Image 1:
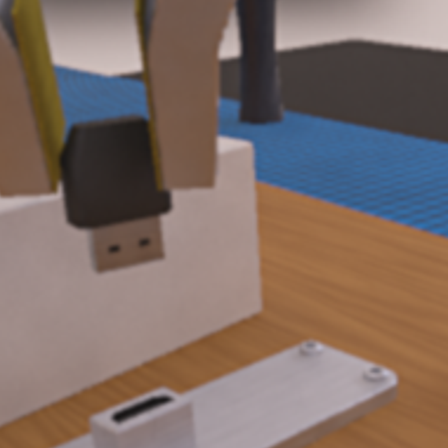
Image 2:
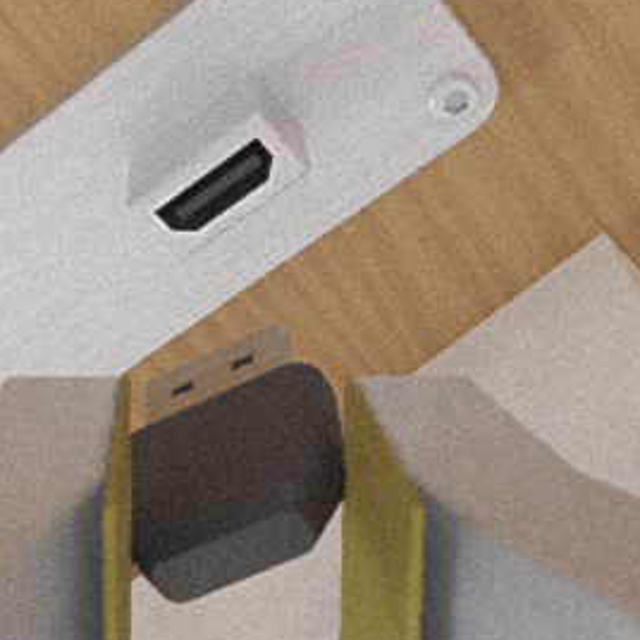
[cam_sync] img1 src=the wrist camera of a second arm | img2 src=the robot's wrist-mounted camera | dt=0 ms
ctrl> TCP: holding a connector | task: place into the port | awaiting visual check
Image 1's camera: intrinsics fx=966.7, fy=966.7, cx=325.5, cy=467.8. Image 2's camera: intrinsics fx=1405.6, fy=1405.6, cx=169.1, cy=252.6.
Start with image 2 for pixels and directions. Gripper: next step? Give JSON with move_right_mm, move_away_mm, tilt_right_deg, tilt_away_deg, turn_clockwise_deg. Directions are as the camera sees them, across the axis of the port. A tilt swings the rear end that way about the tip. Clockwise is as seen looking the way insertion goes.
{"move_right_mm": 0.8, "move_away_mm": -4.0, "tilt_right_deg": 0, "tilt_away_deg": 0, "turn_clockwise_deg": -11}
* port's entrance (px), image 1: [141, 408]
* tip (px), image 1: [127, 264]
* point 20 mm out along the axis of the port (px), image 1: [129, 316]
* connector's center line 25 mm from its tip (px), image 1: [109, 129]
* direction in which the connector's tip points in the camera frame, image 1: [0.02, 0.86, 0.52]
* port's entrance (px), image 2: [218, 190]
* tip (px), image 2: [222, 367]
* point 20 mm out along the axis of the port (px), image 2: [224, 282]
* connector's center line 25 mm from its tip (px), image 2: [232, 545]
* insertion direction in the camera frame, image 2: [0.00, -0.49, 0.87]
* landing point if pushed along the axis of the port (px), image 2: [213, 222]
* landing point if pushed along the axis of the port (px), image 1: [144, 398]

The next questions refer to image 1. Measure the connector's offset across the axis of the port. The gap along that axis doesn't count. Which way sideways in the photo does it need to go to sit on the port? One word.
left

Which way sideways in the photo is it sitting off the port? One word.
right
